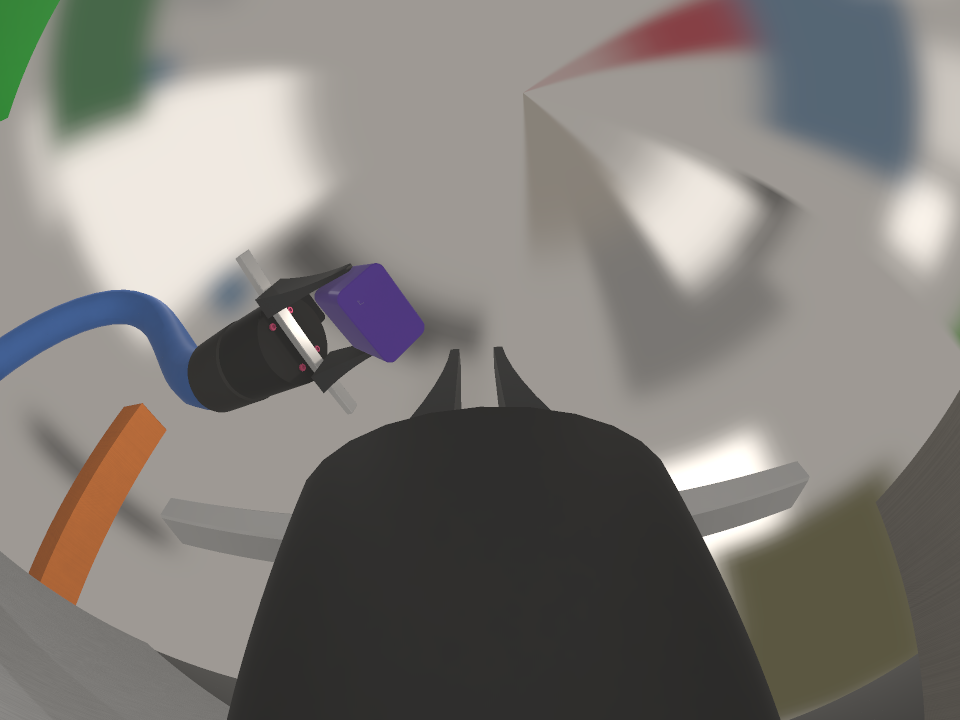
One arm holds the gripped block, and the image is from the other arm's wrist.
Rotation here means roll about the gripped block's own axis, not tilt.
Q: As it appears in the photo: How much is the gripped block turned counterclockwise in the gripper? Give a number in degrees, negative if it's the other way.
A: 6
